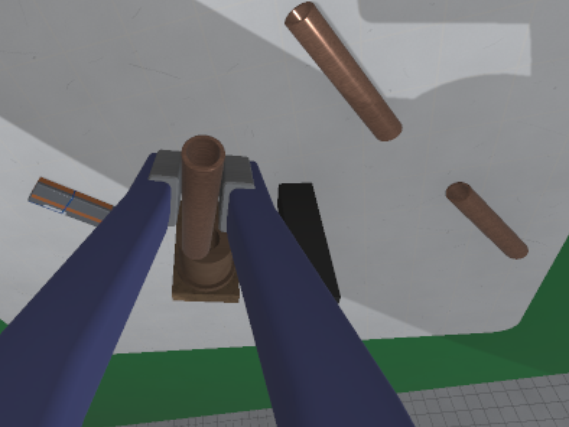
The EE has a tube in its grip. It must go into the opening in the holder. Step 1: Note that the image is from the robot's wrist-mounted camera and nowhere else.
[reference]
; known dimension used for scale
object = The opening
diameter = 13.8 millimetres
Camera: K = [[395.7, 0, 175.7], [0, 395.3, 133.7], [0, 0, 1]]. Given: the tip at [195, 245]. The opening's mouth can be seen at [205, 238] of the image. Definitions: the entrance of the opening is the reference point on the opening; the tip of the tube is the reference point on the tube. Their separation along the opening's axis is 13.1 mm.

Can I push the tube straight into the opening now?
No. Swing the tube's back end 2° to the left and 13° further from the camera, pivoting on its tip. Move the tube 4.5 mm to the right and 12.4 mm further from the camera. Then slide it straight in.
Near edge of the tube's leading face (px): [195, 259]
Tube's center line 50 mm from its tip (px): [199, 195]
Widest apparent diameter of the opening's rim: 28 px
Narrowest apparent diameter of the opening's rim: 24 px
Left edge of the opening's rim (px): [191, 238]
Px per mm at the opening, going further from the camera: 1.8
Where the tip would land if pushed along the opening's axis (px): [196, 261]
